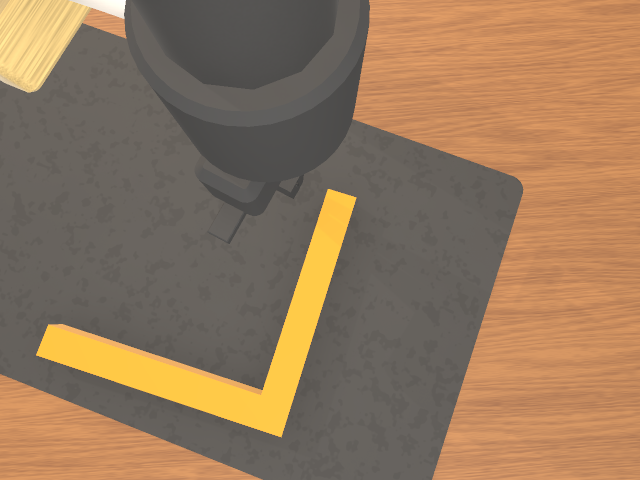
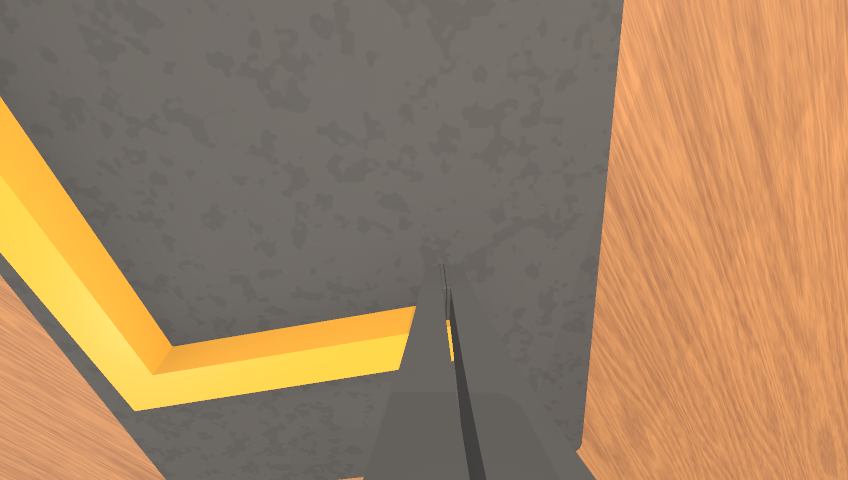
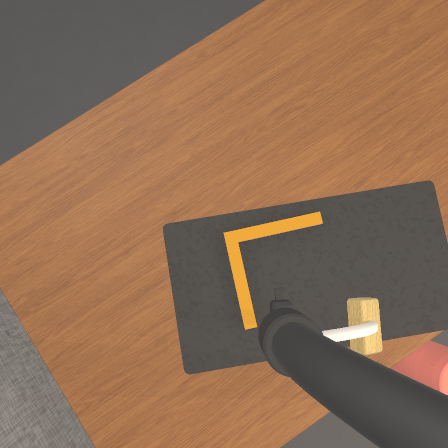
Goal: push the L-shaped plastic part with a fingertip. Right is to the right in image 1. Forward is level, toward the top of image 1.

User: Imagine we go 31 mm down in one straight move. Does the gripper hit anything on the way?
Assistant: Yes
